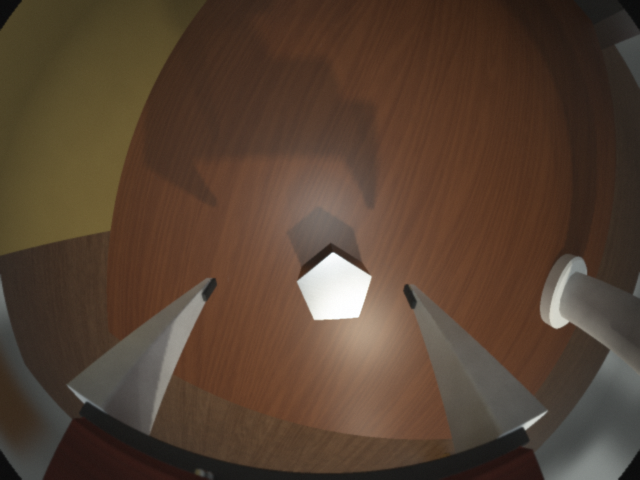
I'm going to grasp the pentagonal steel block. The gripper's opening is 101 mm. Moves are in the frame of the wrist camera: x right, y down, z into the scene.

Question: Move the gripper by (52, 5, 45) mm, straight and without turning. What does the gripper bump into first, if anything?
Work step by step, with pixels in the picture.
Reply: Path of the gripper's tip: (308, 286) to (384, 280)
Height above the table: 56 mm to 12 mm
After 59 mm, a finger hits the pentagonal steel block at (301, 278).
Answer: The pentagonal steel block

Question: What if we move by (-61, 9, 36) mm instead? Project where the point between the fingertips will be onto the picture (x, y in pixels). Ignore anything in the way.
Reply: (225, 286)

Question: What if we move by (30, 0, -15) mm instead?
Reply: (373, 292)

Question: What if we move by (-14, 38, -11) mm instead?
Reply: (280, 361)

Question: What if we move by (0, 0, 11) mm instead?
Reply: (309, 282)

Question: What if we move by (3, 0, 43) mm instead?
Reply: (316, 274)

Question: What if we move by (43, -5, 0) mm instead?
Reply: (389, 276)

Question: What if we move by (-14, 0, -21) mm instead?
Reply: (274, 295)
